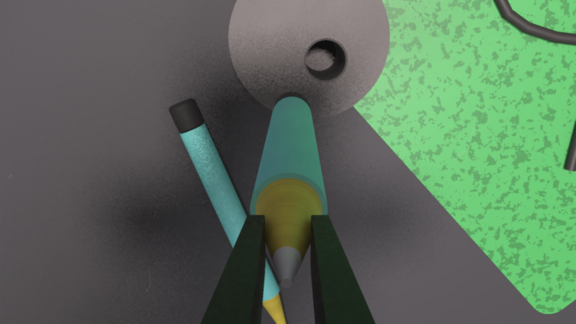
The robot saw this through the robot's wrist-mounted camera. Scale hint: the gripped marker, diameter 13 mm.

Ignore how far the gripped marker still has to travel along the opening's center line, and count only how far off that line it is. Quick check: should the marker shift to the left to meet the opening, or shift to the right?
It should shift to the right.

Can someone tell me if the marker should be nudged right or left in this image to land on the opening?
It should be nudged right.

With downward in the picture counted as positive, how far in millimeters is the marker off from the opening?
+16.0 mm
